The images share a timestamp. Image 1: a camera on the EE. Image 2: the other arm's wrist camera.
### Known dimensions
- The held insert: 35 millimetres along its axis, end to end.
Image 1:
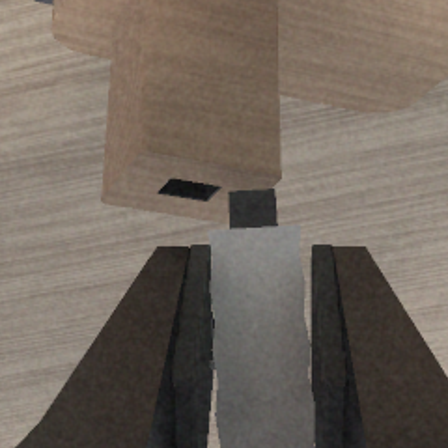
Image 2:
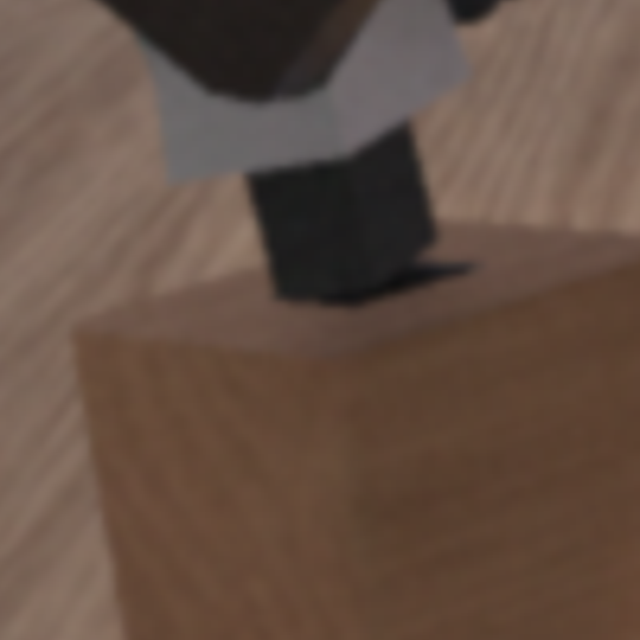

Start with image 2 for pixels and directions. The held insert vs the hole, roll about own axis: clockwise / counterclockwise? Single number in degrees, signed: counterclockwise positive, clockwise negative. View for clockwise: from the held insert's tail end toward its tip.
24.8
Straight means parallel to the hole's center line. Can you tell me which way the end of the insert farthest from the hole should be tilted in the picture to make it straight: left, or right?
Right
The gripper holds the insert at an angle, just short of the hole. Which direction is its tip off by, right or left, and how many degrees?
Right, 5.6 degrees
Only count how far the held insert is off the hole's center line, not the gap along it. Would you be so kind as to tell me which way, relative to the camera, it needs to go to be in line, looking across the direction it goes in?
Away from the camera
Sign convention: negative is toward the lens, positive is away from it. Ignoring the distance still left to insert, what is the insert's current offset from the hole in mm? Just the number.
-8.2
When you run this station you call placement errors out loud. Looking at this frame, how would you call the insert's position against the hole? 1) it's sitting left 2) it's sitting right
1
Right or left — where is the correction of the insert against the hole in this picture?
Right
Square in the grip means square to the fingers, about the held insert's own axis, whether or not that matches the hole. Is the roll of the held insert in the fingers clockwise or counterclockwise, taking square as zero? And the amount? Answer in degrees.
0.2° clockwise
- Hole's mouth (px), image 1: [189, 190]
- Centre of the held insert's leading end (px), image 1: [251, 195]
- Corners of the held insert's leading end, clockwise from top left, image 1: [228, 191], [275, 188], [275, 198], [229, 201]
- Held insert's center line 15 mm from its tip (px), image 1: [259, 322]
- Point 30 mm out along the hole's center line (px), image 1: [183, 447]
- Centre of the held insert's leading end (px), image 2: [359, 272]
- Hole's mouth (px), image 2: [379, 282]
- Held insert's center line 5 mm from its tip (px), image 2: [324, 130]
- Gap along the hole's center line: 2.1 mm
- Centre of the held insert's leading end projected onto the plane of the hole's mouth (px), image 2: [368, 331]
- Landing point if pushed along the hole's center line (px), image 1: [251, 178]
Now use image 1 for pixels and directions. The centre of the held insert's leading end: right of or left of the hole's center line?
Right
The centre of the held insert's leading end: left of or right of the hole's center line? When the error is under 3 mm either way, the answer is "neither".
Right
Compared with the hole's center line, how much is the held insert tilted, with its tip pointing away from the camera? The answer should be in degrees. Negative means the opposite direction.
-4.7
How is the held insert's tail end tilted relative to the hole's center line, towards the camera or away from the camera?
Away
